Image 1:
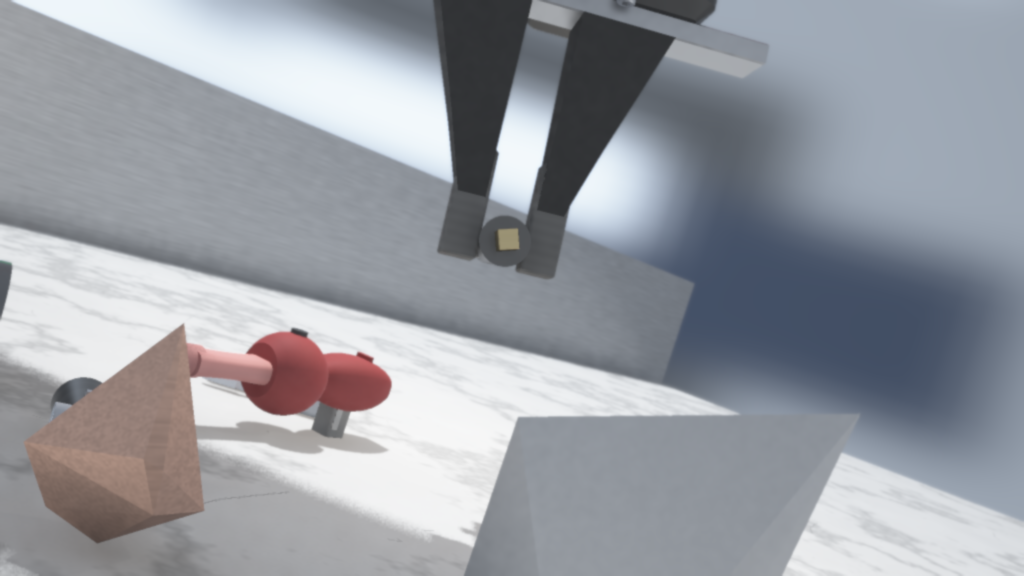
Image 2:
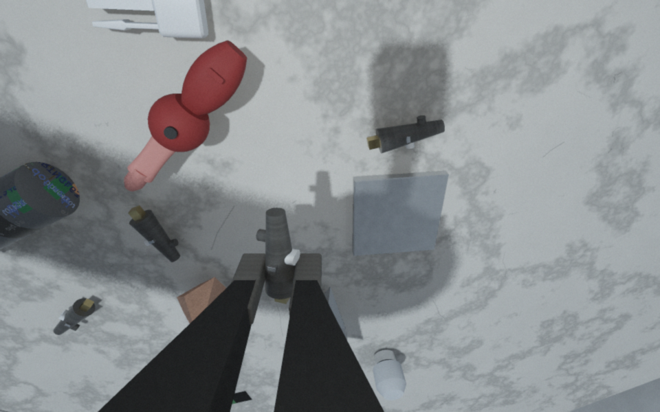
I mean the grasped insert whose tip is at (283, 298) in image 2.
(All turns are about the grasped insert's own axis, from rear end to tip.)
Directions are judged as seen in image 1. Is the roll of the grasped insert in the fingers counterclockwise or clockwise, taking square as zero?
Counterclockwise
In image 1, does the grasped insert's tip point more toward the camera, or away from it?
Toward
